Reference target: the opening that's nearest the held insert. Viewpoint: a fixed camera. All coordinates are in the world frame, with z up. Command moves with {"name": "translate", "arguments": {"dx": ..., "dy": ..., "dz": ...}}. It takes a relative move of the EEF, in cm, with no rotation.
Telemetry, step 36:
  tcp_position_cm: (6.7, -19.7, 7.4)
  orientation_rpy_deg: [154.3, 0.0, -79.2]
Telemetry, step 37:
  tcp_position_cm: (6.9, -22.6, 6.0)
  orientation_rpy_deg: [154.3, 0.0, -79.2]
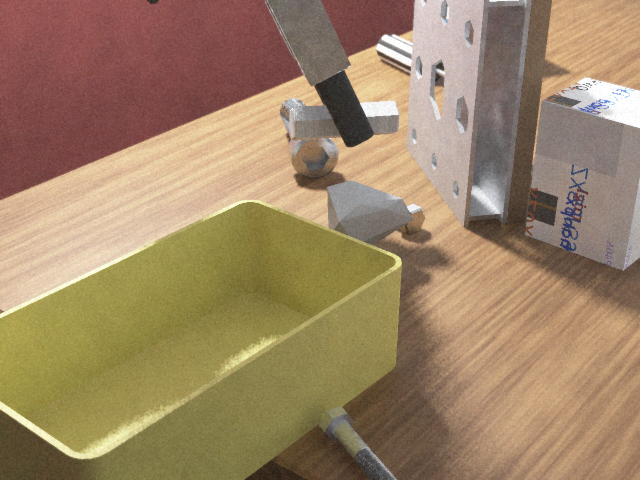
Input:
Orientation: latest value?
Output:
[154.3, 0.0, -79.2]
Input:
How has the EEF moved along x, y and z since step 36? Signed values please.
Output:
(0.2, -2.9, -1.4)
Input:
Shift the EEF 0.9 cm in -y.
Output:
{"name": "translate", "arguments": {"dx": 0.0, "dy": -0.9, "dz": 0.0}}
